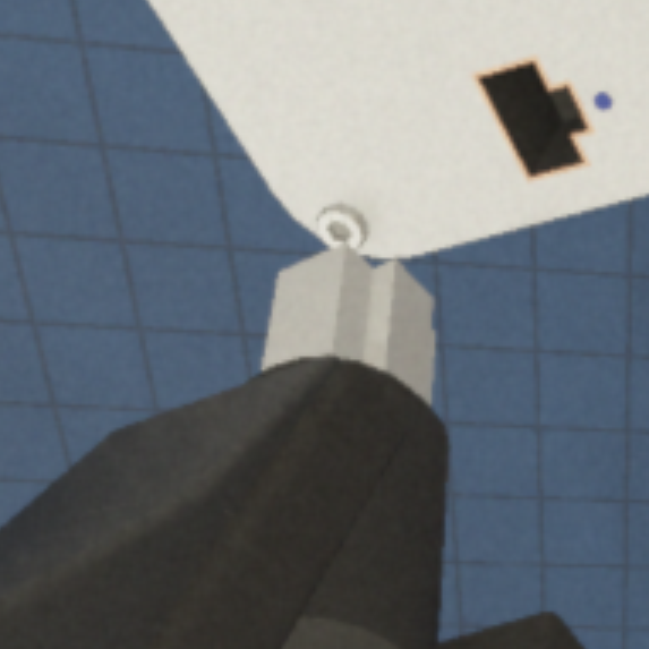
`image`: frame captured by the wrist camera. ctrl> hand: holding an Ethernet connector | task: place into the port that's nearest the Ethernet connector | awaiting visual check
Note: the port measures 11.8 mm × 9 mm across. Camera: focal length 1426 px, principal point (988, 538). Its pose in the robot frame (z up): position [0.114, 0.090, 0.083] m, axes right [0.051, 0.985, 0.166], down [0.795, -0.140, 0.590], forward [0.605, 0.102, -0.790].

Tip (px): (359, 301)
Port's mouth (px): (531, 120)
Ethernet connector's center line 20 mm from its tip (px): (340, 471)
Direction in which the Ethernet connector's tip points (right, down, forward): [-0.19, -0.76, 0.62]
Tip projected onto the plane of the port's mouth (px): (489, 118)
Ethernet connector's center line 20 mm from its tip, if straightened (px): (264, 437)
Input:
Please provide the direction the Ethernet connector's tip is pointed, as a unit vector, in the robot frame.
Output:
[-0.24, -0.02, -0.97]
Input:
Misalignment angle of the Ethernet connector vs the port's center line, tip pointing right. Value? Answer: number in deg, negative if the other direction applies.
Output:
-12
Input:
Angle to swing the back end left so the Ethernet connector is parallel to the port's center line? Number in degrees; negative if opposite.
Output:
+12
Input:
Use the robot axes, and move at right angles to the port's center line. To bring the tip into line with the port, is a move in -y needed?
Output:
No
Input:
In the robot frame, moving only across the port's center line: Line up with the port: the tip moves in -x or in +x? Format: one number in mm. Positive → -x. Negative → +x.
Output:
-0.5
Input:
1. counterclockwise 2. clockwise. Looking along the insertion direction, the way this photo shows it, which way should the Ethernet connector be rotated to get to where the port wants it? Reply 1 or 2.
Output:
2
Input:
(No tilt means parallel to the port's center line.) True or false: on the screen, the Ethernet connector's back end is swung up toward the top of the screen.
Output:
False
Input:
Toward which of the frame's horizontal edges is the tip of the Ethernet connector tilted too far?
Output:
Toward the top edge
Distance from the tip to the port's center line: 4.6 mm
